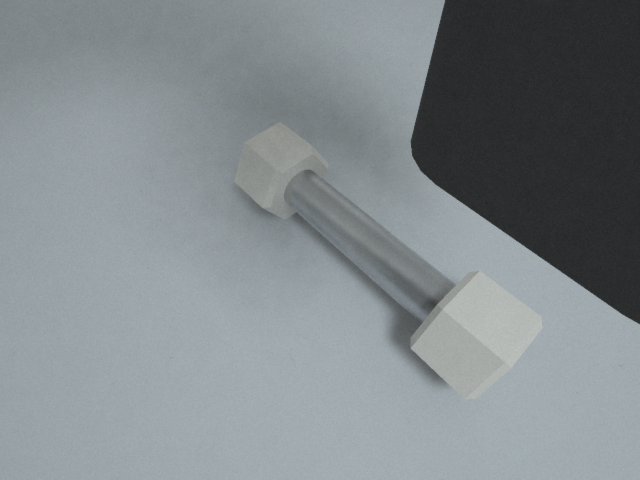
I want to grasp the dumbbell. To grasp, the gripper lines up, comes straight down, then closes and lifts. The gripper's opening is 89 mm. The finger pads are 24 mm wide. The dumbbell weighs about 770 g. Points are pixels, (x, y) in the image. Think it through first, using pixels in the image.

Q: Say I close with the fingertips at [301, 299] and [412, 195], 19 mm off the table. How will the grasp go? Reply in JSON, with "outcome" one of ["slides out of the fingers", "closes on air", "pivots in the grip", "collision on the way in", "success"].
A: Way in: clear.
The fingers overlap it by 15 mm from their tips.
Width at the pads: 25 mm
Once gripped, the pads press on it head-on.
Weight: about 770 g
Center of mass: [362, 239], 0 mm horizontally from the middle of where it's gripped
The pads can hold that.
Answer: {"outcome": "success"}
